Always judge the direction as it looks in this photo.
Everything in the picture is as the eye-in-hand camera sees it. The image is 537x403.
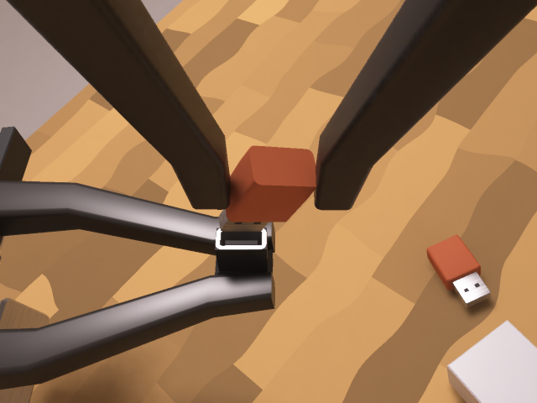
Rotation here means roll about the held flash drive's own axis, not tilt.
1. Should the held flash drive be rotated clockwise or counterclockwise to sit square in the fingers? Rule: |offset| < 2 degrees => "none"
clockwise
